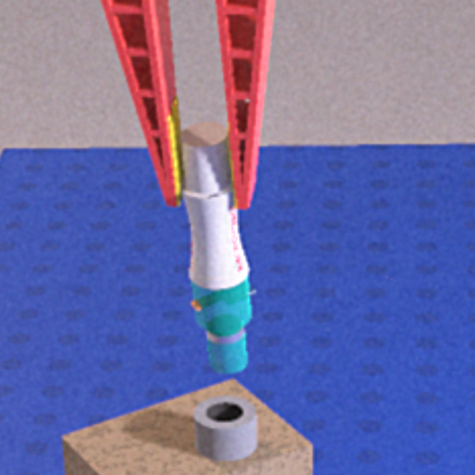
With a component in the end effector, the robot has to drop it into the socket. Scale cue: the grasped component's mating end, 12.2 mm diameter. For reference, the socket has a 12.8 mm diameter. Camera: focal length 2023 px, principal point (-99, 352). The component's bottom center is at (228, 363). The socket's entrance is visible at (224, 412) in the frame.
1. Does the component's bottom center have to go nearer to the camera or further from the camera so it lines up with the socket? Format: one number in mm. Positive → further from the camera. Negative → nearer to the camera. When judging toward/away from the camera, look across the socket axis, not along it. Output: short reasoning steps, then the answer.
Bottom at (228, 363), socket at (224, 412)
Gap along the axis ≈ 19.4 mm
Pushed straight in, it lands at (230, 412)
Its miss has a component of 0.4 px nearer to the camera
Scale that way ≈ 1.59 px/mm
Offset = 0.4 / 1.59 = 0.3 mm
Answer: 0.3
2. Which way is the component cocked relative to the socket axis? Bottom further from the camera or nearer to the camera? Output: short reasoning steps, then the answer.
If it were straight, the component would be seen about 59° from end-on
It's seen about 52° from end-on
Its rear end leans 59 - 52 = 7° nearer to the camera, so its bottom points further from the camera
Answer: Further
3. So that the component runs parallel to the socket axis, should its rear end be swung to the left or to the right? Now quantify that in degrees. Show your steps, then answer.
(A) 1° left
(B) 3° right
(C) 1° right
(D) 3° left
Bottom at (228, 363)
50 mm back along its center line: (215, 239)
If it were straight, that would be at (223, 228)
The difference has a component of 8.6 px to the left
At about 3.18 px/mm, that's 8.6 / 3.18 = 2.7 mm
Its rear end leans asin(2.7 / 50) = 3° that way, so its bottom points to the right
Answer: B
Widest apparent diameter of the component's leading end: 35 px
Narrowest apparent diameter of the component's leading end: 21 px
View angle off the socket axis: 58°
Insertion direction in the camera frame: [0.11, 0.86, 0.50]
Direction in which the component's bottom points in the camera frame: [0.18, 0.79, 0.59]
